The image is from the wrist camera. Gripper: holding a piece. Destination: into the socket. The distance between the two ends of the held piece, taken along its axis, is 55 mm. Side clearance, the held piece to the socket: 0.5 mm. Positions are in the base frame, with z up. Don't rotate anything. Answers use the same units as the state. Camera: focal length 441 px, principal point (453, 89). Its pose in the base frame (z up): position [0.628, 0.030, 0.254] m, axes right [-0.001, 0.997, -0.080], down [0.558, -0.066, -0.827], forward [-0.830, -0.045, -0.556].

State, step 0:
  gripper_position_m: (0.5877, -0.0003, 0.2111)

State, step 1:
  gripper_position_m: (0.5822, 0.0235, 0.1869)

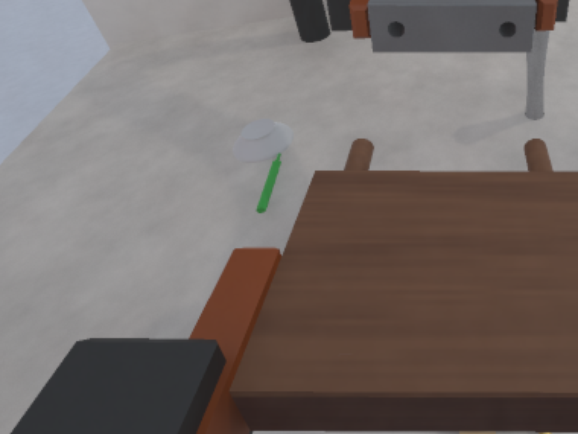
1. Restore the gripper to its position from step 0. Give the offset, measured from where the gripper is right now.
(0.0055, -0.0238, 0.0242)
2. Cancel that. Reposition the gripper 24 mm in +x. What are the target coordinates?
(0.6062, 0.0235, 0.1869)
